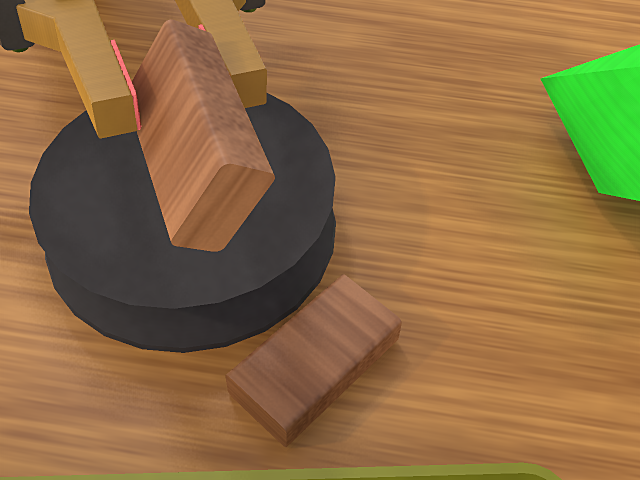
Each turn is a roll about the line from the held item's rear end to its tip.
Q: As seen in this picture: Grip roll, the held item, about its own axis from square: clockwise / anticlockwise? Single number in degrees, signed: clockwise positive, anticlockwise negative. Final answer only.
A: 31
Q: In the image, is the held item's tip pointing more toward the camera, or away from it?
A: Toward
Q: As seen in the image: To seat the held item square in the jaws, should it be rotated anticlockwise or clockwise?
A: Anticlockwise
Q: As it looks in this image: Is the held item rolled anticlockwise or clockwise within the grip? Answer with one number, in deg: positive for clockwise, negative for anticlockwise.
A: 31
